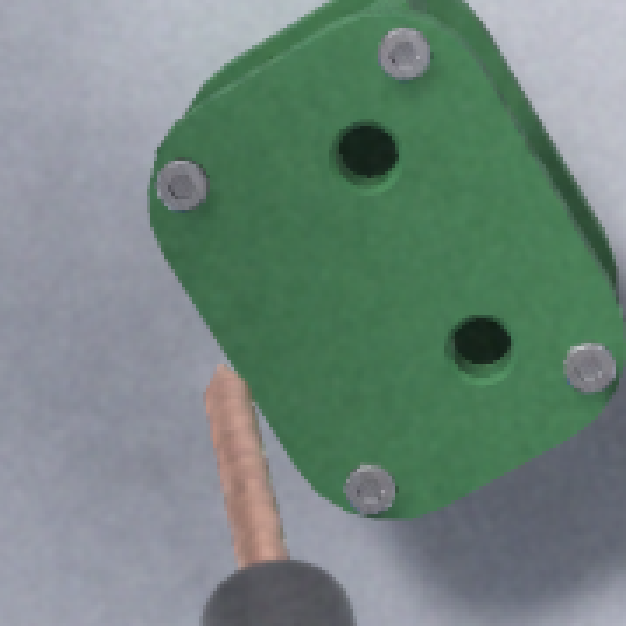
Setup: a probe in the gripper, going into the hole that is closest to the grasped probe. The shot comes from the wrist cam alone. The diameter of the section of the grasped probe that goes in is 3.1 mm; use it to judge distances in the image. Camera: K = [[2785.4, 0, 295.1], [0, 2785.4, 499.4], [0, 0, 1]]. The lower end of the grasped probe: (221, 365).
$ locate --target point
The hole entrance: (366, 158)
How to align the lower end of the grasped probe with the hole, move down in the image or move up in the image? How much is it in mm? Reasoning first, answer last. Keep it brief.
Tip at (221, 365), hole at (366, 158)
Gap along the axis ≈ 82.9 mm
Pushed straight in, it lands at (310, 140)
Its miss has a component of 17.4 px up in the image
Scale that way ≈ 10.29 px/mm
Offset = 17.4 / 10.29 = 1.7 mm
Answer: 1.7 mm down
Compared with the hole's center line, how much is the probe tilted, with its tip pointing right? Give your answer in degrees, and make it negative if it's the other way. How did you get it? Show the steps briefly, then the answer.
Tip at (221, 365)
30 mm back along its center line: (268, 585)
If it were straight, that would be at (167, 502)
The difference has a component of 98.2 px right
At about 17.11 px/mm, that's 98.2 / 17.11 = 5.7 mm
Its rear end leans asin(5.7 / 30) = 11° that way, so its tip points left
Answer: -11
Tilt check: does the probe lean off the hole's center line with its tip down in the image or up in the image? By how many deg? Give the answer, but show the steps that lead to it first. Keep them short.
Tip at (221, 365)
30 mm back along its center line: (268, 585)
If it were straight, that would be at (167, 502)
The difference has a component of 87.1 px down in the image
At about 16.27 px/mm, that's 87.1 / 16.27 = 5.4 mm
Its rear end leans asin(5.4 / 30) = 10° that way, so its tip points up in the image
Answer: 10 degrees up
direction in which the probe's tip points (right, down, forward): [-0.12, -0.47, 0.87]
